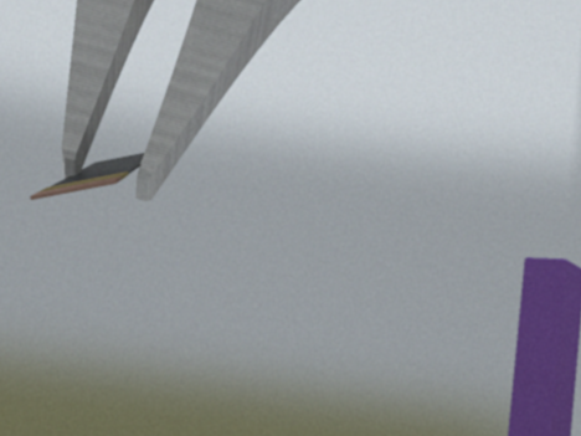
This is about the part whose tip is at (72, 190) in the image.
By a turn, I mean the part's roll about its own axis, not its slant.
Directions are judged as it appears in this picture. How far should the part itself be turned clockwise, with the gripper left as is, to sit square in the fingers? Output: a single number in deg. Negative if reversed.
26
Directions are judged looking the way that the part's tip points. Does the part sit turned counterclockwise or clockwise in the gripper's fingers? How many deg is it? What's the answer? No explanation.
clockwise, 26°
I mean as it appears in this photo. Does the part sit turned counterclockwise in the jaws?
yes
